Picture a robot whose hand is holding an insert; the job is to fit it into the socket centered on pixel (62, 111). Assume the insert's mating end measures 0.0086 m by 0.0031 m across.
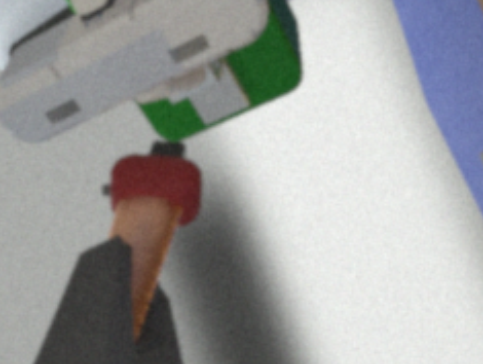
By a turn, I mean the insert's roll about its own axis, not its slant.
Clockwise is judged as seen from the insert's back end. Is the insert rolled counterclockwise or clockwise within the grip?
Clockwise
